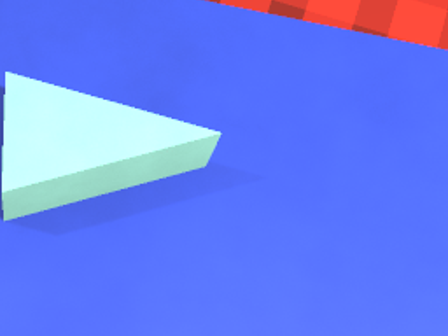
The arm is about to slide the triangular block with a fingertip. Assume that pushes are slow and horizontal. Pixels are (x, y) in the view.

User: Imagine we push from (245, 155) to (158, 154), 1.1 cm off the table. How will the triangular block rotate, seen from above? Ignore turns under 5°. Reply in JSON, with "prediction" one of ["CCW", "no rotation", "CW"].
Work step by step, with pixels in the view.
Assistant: In the view, it goes mostly left.
The center of mass is at (73, 148). Projected to the push's height, it's at (73, 153).
The push's line passes through the center of mass.
Pushing left, through the center of mass, slides it with almost no turn.
Answer: {"prediction": "no rotation"}
